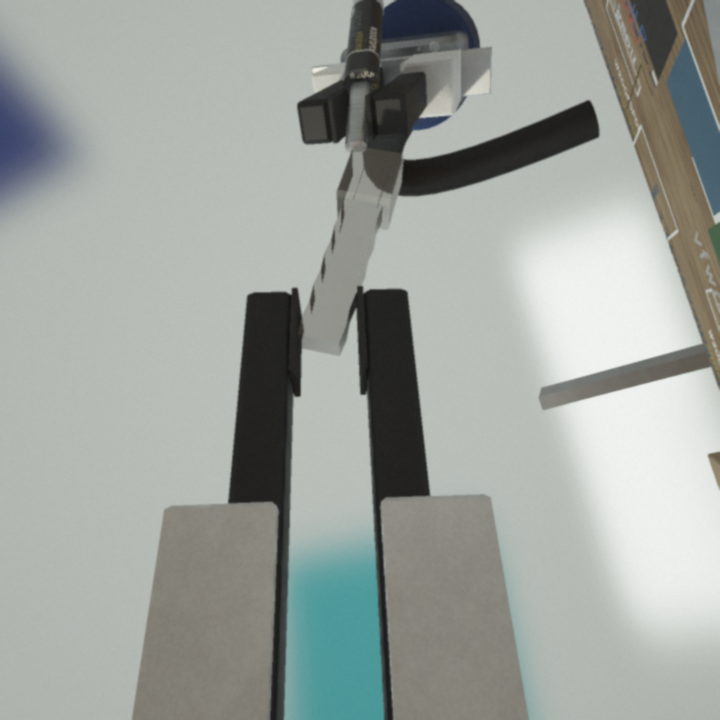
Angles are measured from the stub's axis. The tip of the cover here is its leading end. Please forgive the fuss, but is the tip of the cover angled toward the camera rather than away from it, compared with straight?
Yes
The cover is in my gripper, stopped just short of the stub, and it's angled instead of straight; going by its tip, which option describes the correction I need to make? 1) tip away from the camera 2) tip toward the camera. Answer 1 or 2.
1
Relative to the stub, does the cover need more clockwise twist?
No.
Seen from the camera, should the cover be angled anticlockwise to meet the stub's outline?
Yes
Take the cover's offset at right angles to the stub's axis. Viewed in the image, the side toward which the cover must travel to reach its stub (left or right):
Left
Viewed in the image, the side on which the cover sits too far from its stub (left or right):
Right
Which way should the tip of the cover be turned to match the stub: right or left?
Left
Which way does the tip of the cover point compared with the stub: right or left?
Right
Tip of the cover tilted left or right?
Right
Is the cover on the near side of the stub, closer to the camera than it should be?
Yes
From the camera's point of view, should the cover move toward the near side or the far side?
Toward the far side.
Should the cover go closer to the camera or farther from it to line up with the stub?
Farther
